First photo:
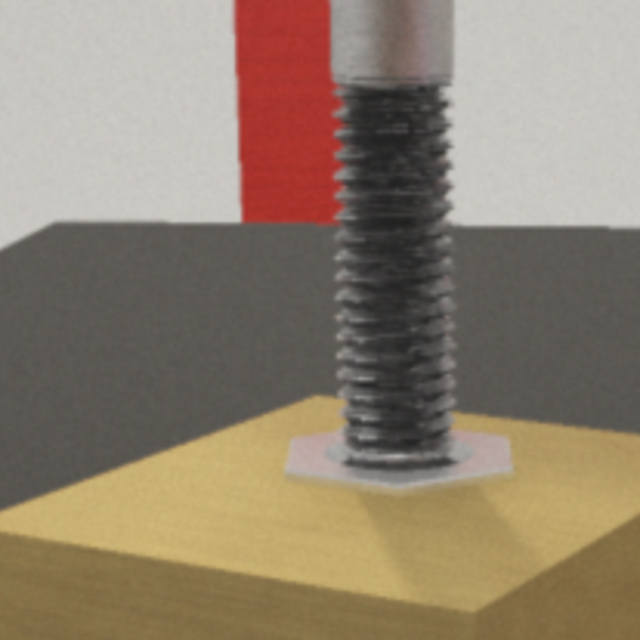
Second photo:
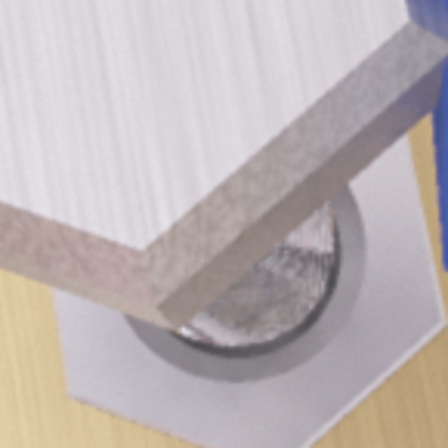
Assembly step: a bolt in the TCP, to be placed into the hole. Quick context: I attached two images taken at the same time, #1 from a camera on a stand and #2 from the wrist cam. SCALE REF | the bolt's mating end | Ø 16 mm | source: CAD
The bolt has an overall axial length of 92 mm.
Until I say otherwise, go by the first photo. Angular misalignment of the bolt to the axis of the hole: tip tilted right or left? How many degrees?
0°
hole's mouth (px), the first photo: (399, 451)
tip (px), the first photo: (397, 450)
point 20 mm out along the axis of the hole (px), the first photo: (398, 303)
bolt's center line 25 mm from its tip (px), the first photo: (395, 263)
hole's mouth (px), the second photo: (236, 249)
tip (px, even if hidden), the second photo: (235, 246)
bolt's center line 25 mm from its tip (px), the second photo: (212, 197)
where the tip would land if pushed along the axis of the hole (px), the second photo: (235, 246)
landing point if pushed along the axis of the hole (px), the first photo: (397, 451)
